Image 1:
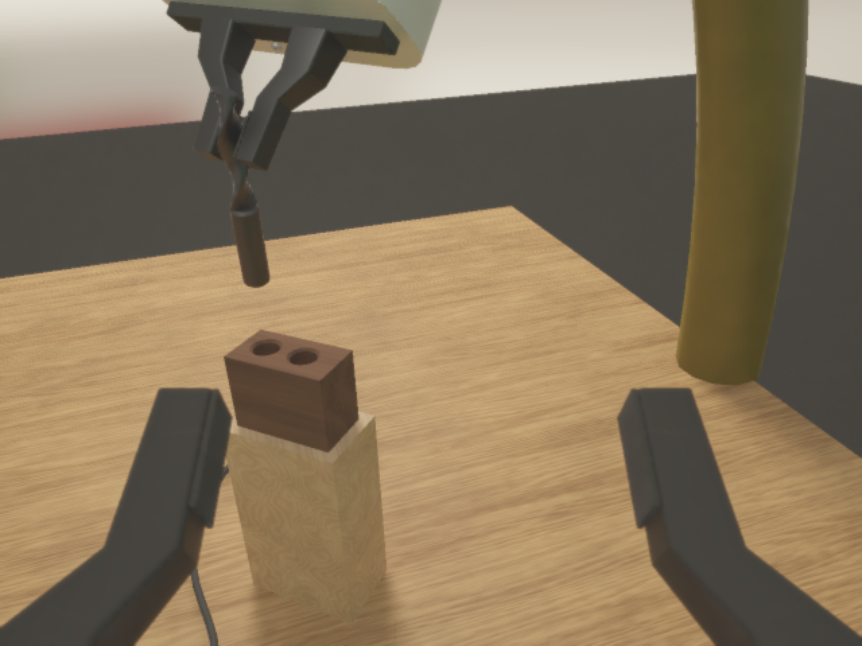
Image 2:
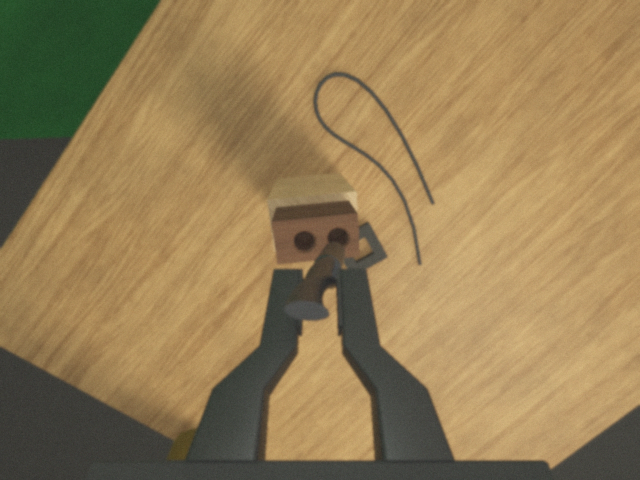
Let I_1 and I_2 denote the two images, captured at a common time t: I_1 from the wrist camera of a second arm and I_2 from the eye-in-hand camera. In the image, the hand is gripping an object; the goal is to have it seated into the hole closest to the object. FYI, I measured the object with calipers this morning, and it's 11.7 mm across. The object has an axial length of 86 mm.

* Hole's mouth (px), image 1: (266, 347)
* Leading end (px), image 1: (257, 281)
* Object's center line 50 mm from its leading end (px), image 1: (239, 181)
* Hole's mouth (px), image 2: (337, 238)
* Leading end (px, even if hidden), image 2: (334, 252)
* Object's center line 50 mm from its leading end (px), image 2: (323, 276)
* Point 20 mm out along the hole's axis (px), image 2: (341, 249)
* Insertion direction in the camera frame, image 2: [-0.05, -0.31, 0.95]
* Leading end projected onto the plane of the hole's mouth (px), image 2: (328, 231)
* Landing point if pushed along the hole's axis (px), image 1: (268, 354)
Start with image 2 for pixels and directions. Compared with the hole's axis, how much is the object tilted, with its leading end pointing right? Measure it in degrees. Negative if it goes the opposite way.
7
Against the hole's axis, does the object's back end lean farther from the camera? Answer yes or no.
No
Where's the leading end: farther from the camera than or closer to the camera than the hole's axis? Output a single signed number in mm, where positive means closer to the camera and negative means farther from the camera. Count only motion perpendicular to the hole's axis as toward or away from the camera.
6.0
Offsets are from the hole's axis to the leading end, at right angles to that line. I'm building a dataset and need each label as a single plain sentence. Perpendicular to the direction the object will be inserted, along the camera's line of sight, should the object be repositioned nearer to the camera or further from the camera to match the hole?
It should be repositioned further from the camera.
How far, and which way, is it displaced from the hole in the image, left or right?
4.3 mm left
